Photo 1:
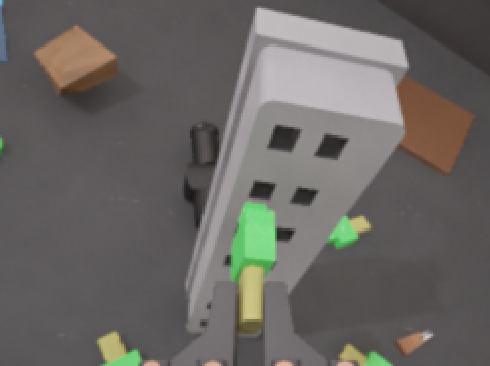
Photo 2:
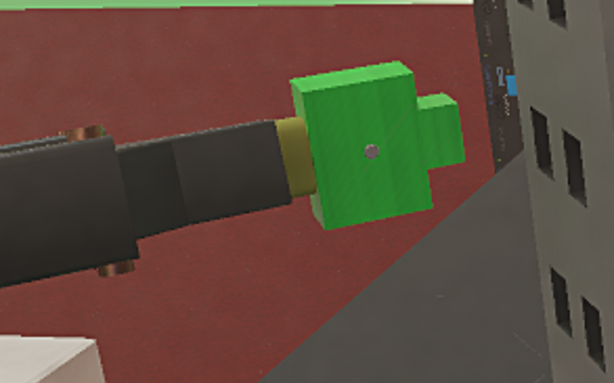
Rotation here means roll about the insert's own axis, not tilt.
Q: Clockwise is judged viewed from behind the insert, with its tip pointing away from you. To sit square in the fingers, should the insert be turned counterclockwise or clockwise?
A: Counterclockwise

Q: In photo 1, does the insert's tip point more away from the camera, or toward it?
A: Away

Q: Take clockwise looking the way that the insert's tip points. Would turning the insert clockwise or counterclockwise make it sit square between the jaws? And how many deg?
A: Counterclockwise, 14°
